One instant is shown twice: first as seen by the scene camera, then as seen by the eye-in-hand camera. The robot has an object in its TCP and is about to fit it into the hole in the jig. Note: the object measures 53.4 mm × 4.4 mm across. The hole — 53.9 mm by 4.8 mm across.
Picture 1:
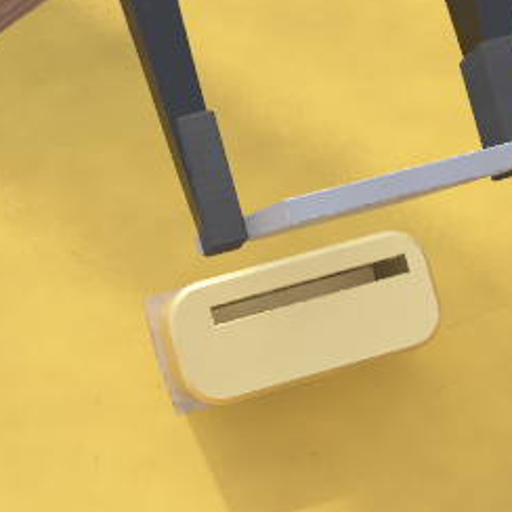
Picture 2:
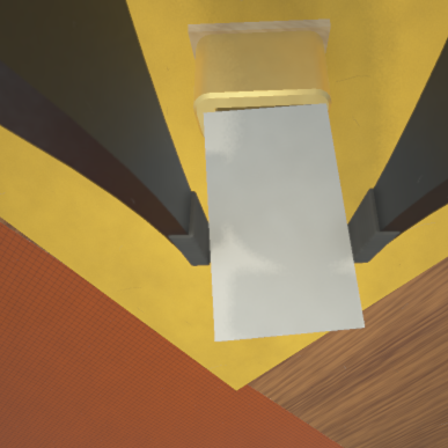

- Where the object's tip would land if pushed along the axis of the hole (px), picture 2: (263, 78)
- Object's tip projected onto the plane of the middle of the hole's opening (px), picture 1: (286, 229)
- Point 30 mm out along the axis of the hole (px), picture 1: (334, 281)
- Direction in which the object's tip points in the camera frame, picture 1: [-0.21, 0.01, 0.98]
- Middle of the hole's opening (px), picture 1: (311, 289)
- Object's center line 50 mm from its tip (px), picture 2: (276, 216)
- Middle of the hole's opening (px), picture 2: (267, 110)
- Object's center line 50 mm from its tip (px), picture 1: (356, 200)
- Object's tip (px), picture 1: (299, 220)
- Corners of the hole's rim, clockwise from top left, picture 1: (210, 307), (405, 254), (409, 271), (215, 325)
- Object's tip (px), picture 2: (265, 111)

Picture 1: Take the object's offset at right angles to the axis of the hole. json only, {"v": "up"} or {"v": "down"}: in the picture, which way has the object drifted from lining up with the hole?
{"v": "up"}
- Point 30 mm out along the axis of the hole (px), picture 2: (270, 159)
